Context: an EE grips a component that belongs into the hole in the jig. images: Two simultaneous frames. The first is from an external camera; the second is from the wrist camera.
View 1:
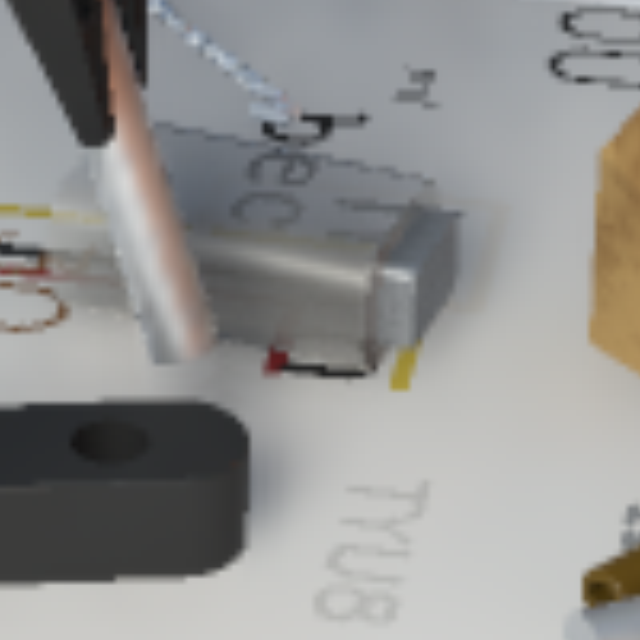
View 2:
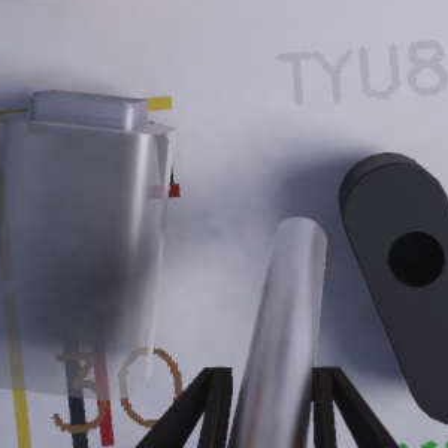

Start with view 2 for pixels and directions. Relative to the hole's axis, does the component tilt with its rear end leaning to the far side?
Yes

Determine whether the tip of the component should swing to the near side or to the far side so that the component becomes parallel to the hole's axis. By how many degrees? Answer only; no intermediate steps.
17° to the far side

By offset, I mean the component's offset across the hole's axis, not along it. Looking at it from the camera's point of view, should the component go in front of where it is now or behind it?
behind

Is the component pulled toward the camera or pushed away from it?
pulled

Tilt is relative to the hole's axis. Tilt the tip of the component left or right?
Left

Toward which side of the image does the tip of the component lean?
Right

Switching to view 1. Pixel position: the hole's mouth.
(110, 441)

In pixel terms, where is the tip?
(184, 348)

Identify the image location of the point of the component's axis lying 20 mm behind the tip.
(151, 243)

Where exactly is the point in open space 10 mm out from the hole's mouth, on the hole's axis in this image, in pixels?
(110, 391)

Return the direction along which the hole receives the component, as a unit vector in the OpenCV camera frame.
[0.04, 0.86, 0.51]

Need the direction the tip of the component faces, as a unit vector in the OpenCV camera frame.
[0.31, 0.90, 0.30]

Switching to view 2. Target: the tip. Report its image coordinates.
(299, 240)

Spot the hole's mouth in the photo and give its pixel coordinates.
(416, 259)

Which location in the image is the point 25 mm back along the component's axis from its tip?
(288, 311)

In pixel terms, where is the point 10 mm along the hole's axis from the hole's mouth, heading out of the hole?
(423, 272)

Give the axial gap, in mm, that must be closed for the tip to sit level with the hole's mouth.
3.0 mm

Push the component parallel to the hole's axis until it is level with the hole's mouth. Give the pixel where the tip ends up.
(299, 237)

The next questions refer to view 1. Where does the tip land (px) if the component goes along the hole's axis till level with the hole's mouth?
(184, 363)
